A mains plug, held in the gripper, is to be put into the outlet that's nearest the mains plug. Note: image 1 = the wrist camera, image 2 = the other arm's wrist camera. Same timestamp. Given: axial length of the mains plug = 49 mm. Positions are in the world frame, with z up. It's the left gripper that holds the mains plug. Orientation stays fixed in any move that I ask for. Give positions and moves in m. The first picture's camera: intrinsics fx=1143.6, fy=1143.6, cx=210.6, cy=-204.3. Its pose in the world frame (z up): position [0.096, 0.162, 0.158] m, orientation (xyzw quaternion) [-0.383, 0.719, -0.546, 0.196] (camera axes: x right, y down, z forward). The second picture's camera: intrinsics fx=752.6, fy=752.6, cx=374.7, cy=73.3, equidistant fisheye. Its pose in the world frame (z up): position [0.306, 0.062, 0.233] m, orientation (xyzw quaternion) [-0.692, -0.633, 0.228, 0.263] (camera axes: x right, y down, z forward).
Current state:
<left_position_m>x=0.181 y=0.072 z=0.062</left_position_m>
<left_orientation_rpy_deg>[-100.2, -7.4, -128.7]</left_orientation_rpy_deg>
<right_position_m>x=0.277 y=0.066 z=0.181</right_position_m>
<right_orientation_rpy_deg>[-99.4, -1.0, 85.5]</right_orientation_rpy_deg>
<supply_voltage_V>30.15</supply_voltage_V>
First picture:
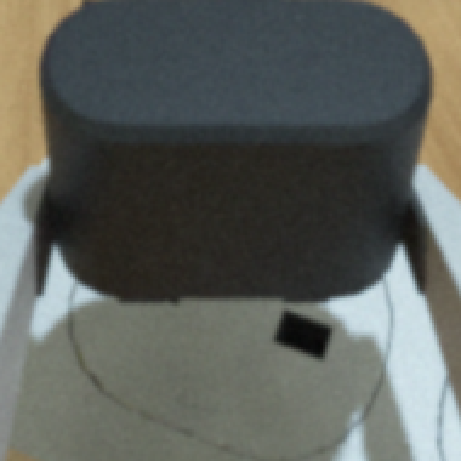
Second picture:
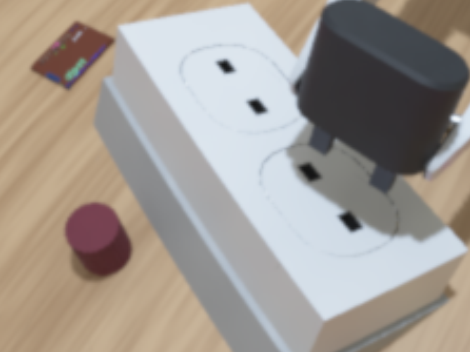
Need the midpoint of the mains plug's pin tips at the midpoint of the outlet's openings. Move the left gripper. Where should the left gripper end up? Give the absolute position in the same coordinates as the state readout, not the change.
x=0.185 y=0.066 z=0.053
